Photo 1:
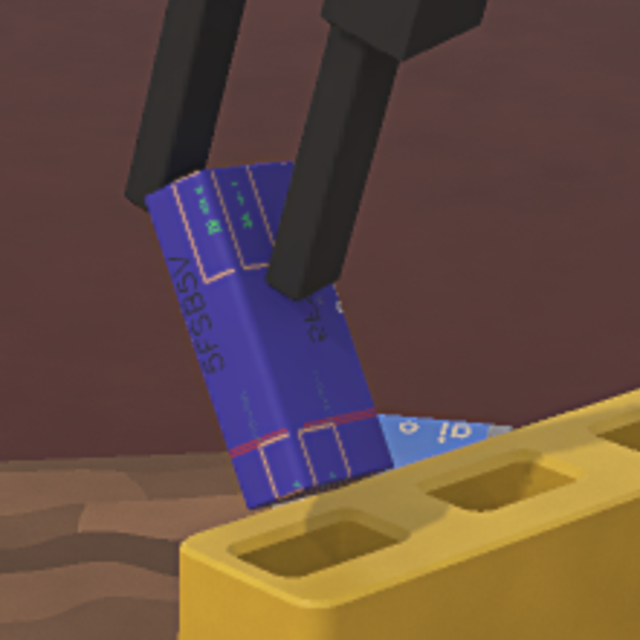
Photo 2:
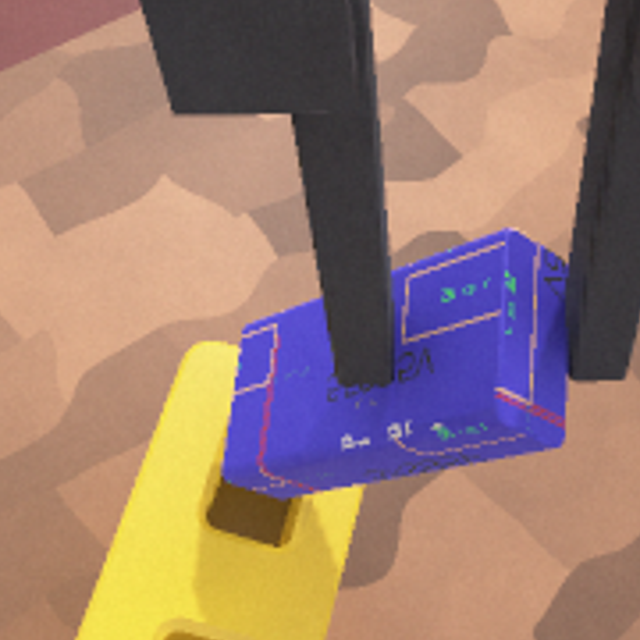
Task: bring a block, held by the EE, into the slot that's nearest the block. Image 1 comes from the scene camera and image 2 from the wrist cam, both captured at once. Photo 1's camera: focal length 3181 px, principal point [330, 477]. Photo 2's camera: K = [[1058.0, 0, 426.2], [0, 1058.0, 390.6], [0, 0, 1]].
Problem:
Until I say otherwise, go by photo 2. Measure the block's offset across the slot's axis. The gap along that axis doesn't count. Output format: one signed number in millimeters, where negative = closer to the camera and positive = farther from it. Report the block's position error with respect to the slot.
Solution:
3.3

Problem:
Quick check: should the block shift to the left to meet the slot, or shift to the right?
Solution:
It should shift to the right.

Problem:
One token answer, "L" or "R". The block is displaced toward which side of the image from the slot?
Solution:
L

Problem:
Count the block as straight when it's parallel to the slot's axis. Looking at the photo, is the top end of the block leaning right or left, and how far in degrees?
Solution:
Right, 32°

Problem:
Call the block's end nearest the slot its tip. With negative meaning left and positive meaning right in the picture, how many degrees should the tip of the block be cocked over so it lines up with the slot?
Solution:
32°

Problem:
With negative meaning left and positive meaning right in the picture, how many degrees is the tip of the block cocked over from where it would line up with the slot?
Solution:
-32°

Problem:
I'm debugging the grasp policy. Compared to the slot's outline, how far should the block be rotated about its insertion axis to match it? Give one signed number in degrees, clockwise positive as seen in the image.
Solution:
12°
